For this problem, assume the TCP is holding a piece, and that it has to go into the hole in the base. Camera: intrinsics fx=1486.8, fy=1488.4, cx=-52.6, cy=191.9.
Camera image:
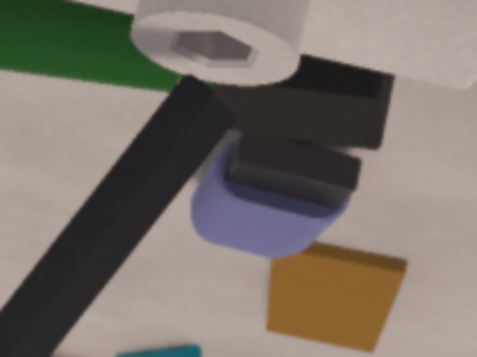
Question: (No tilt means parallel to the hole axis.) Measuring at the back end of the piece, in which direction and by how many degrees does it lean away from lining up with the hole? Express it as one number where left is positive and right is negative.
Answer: +25.2°

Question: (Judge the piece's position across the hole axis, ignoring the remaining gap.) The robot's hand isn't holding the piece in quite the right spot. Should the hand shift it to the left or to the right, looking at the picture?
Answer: It should shift it to the left.

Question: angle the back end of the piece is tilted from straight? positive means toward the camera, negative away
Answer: -16.1°
